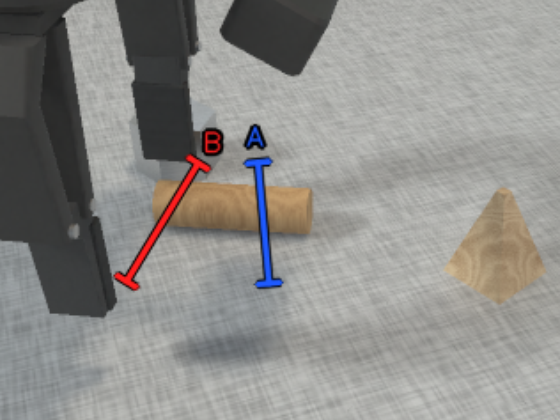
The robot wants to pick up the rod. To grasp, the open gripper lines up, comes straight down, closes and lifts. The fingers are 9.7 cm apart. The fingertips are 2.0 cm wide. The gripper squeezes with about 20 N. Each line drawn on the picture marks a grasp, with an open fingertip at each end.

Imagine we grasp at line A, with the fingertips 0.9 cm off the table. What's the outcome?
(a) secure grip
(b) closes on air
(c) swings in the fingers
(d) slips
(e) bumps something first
a
